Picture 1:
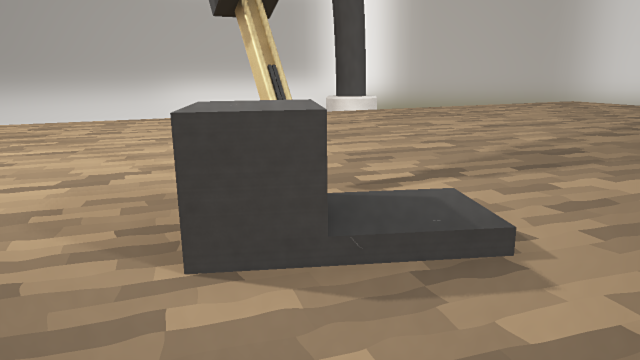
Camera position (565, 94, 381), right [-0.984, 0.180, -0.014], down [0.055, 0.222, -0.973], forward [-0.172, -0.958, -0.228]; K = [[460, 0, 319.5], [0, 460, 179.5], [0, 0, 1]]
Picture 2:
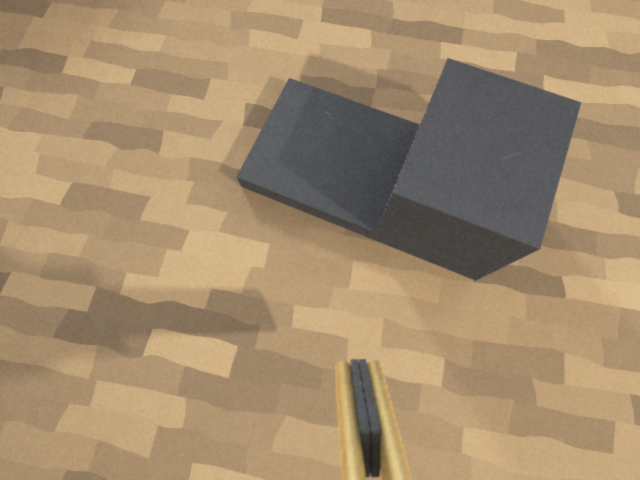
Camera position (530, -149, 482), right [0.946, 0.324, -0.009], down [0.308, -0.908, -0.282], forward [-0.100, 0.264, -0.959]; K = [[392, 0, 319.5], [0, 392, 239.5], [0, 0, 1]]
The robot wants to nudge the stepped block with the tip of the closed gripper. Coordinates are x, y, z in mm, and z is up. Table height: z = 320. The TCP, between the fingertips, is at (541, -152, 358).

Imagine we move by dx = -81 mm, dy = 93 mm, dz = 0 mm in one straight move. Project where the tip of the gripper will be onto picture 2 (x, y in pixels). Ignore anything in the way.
(228, 61)

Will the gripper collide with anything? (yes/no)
no

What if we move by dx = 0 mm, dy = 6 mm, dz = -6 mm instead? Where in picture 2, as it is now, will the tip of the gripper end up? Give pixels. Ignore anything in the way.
(361, 358)

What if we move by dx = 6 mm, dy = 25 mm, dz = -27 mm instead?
(386, 312)

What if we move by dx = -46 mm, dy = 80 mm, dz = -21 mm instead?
(306, 144)

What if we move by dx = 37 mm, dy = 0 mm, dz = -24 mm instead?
(452, 410)

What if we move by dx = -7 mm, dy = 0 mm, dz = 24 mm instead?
(338, 373)
